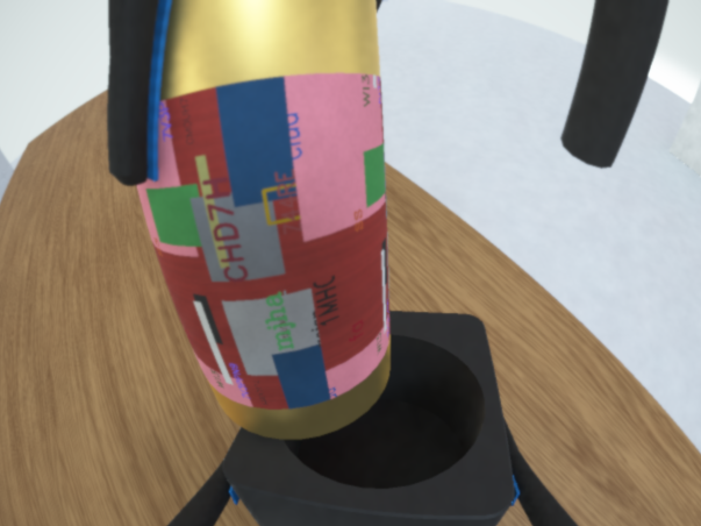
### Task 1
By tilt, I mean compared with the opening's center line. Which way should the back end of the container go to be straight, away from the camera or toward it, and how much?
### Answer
Away from the camera, 3 degrees.

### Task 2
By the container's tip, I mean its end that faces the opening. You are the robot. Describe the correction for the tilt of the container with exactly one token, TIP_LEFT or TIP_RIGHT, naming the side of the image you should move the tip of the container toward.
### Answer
TIP_LEFT

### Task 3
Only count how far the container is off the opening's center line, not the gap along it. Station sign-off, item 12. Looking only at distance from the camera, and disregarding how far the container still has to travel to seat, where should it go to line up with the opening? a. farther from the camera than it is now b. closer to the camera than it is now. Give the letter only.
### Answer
b

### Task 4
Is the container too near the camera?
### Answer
No

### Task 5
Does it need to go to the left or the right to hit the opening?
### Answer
right

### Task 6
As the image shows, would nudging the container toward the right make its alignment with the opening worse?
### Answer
No

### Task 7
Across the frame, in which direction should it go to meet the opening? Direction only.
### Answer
right
